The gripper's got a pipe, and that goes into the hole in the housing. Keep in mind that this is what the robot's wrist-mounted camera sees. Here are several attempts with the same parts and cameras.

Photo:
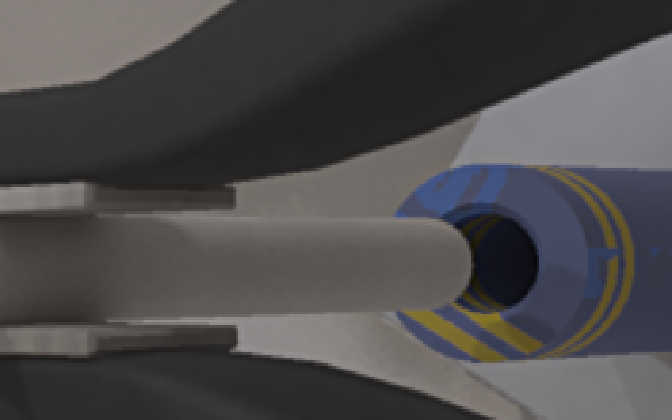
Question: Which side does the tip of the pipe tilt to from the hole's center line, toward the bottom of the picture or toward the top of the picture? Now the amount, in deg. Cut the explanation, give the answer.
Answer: 0°
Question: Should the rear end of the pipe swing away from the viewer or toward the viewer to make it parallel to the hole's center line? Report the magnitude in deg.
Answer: 0°
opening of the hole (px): (479, 263)
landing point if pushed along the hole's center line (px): (479, 263)

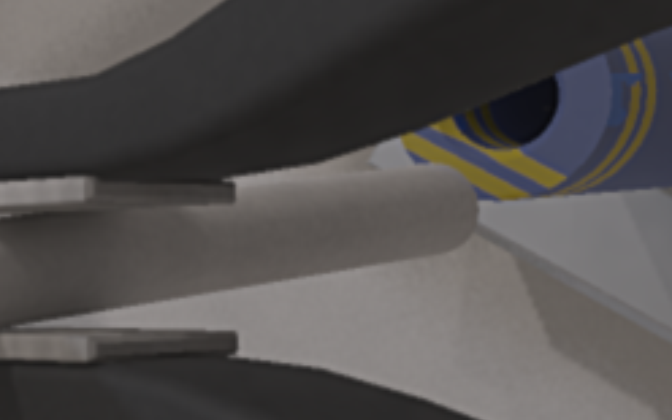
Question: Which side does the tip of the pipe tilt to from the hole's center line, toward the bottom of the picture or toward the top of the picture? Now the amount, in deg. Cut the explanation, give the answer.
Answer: 2° up
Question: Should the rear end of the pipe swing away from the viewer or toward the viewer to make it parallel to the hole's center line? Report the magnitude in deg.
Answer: 2° toward
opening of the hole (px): (497, 98)
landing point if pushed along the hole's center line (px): (470, 205)

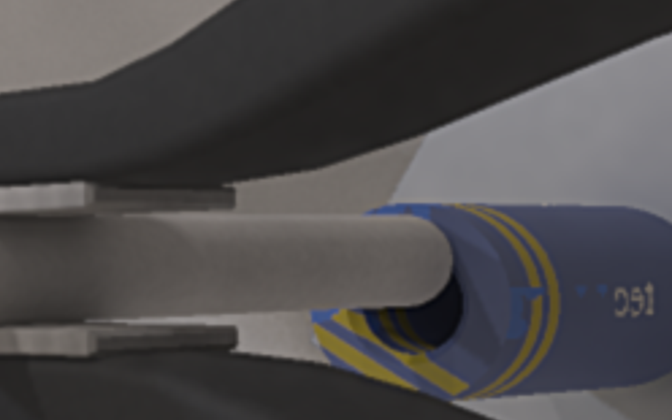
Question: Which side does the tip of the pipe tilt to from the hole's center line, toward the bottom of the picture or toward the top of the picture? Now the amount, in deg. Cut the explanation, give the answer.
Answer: 0°
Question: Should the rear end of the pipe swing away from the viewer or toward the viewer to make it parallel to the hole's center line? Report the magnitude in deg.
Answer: 2° away
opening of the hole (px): (405, 303)
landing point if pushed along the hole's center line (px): (411, 260)

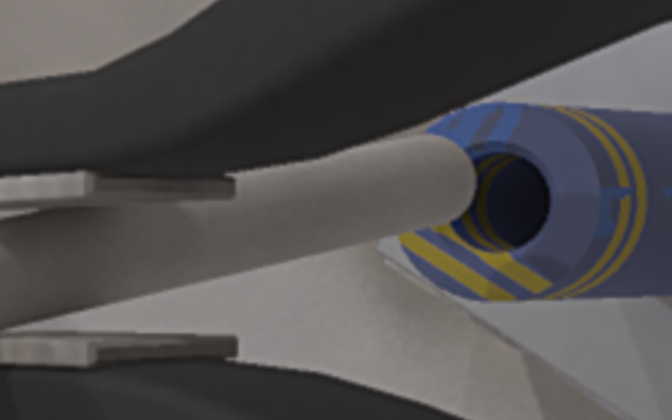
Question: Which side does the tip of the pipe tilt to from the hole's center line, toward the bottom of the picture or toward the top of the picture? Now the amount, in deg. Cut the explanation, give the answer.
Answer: 8° up
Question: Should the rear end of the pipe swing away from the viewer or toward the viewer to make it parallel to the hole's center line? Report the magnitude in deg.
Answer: 0°
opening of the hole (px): (491, 202)
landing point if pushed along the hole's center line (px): (490, 181)

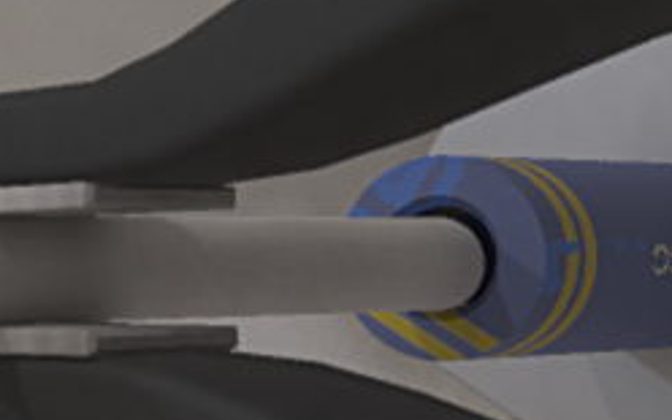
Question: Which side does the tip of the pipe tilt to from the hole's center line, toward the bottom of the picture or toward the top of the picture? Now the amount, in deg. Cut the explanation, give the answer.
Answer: 0°
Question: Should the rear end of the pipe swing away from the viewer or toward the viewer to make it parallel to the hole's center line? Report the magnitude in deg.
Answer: 0°
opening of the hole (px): (436, 258)
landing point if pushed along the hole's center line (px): (438, 263)

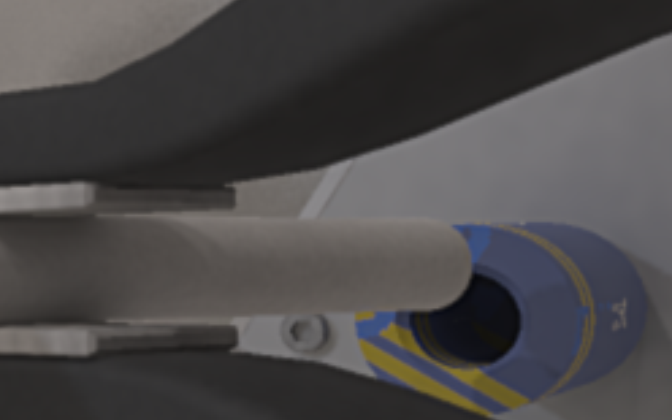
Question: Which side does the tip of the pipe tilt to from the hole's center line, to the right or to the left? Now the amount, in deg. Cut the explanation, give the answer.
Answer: 17° right
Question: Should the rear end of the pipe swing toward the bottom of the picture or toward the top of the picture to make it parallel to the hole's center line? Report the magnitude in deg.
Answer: 0°
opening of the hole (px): (461, 321)
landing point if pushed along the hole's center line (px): (462, 261)

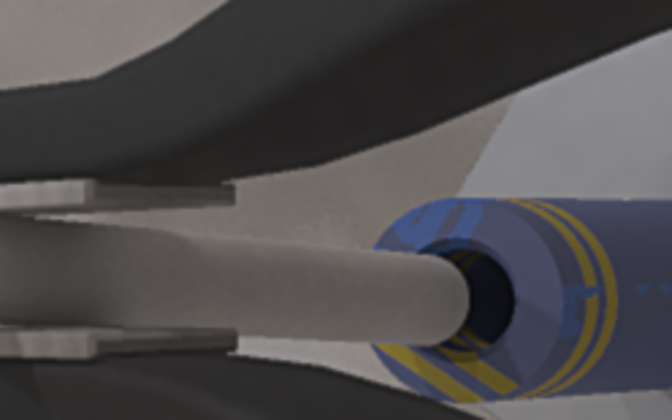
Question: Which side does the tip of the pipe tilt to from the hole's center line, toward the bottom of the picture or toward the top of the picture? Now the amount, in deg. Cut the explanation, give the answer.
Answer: 3° down
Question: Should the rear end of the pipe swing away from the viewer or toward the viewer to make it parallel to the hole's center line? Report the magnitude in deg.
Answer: 4° away
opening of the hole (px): (456, 300)
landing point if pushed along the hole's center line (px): (435, 299)

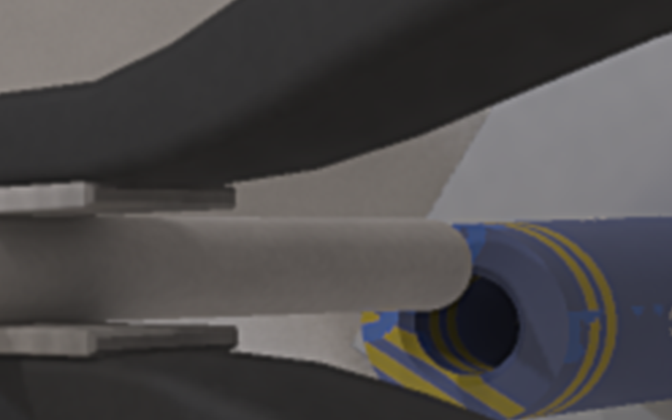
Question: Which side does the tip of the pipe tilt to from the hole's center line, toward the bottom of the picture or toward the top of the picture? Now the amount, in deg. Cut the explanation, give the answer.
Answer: 1° down
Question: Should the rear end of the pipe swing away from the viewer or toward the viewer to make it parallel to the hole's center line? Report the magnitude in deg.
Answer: 0°
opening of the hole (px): (459, 325)
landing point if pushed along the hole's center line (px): (453, 262)
